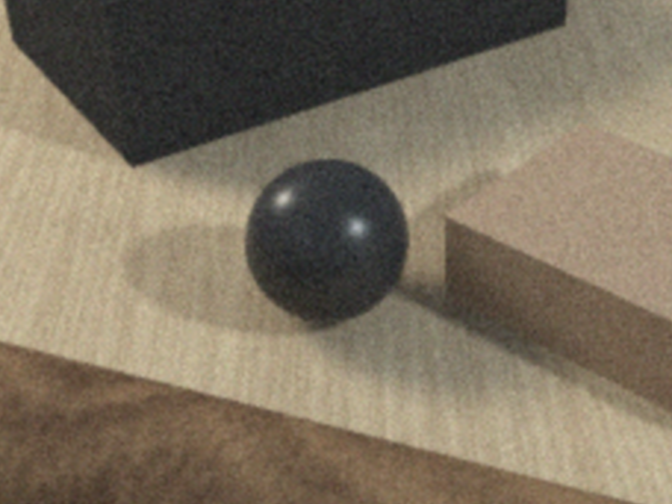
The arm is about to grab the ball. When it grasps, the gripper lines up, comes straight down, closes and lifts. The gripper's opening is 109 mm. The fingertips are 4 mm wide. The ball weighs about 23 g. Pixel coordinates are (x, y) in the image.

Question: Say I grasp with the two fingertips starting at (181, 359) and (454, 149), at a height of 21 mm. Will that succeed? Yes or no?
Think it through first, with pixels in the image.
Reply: Way in: clear.
The fingers overlap it by 21 mm from their tips.
Width at the pads: 41 mm
Once gripped, the pads press on it head-on.
Weight: about 23 g
Center of mass: (327, 240), 2 mm horizontally from the middle of where it's gripped
The pads can hold that.
Answer: Yes
